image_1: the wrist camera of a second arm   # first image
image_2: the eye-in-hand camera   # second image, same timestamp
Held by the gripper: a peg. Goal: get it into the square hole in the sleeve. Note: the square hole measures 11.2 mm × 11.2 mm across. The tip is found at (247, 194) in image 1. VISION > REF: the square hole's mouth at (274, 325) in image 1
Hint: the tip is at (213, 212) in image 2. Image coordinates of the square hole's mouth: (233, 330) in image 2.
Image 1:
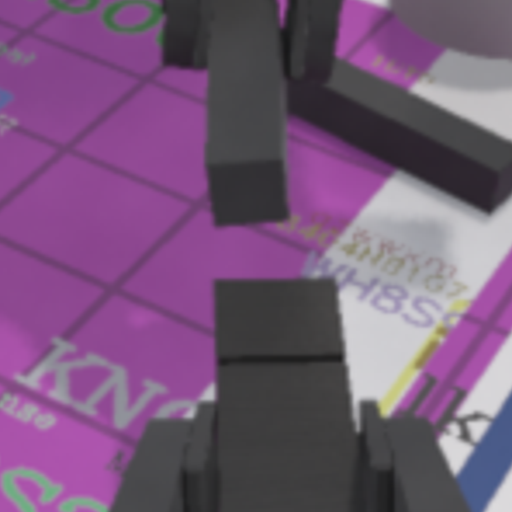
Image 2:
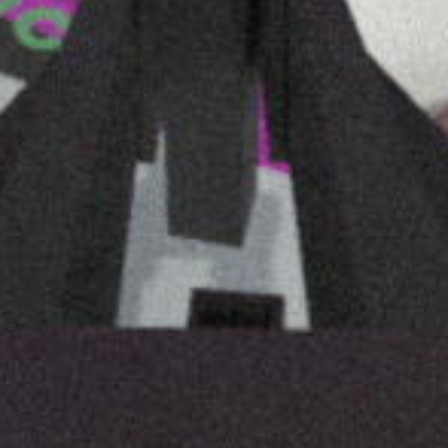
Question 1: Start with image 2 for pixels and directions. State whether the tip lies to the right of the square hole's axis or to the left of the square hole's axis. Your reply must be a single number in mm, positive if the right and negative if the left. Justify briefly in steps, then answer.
Tip at (213, 212), square hole at (233, 330)
Gap along the axis ≈ 28.4 mm
Pushed straight in, it lands at (218, 331)
Its miss has a component of 15.1 px to the left
Scale that way ≈ 6.64 px/mm
Offset = 15.1 / 6.64 = 2.3 mm
Final answer: -2.3
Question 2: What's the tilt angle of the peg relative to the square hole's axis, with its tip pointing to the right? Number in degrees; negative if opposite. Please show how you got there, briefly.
Tip at (213, 212)
30 mm back along its center line: (213, 68)
If it were straight, that would be at (206, 62)
The difference has a component of 6.4 px to the right
At about 7.88 px/mm, that's 6.4 / 7.88 = 0.8 mm
Its back end leans asin(0.8 / 30) = 2° that way, so its tip points to the left
Final answer: -2
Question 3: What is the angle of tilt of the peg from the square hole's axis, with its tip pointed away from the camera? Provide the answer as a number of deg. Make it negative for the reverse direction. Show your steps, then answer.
If it were straight, the peg would be seen about 38° from end-on
It's seen about 36° from end-on
Its back end leans 38 - 36 = 2° nearer to the camera, so its tip points further from the camera
Final answer: 2
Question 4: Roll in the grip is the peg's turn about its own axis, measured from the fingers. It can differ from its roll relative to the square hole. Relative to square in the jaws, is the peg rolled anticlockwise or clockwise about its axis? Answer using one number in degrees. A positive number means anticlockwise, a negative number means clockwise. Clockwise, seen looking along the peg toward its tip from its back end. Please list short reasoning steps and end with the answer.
Across its tip, its midline runs from (176, 205) to (249, 219)
Square in the fingers, that would run from (175, 212) to (250, 212)
So it's rolled about 13° clockwise
Final answer: -13
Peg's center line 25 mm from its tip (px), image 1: (247, 96)
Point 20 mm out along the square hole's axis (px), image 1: (267, 232)
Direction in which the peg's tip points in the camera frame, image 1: [0.01, 0.62, -0.79]
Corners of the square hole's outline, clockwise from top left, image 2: (201, 295), (273, 302), (267, 366), (192, 359)
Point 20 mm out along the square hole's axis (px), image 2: (230, 248)
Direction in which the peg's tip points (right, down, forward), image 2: [0.01, 0.78, 0.63]
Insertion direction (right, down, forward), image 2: [0.04, 0.79, 0.61]
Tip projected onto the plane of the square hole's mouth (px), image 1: (255, 322)
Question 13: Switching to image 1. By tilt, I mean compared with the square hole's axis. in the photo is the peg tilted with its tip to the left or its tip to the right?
left
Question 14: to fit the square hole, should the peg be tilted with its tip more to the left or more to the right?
right
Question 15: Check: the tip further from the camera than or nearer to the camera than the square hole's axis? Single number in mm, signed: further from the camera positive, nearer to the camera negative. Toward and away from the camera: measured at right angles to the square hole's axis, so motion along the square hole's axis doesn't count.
-0.6
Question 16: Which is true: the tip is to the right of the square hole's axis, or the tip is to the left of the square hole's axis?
Left
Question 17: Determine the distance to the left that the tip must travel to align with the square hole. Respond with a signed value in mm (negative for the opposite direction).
-2.2
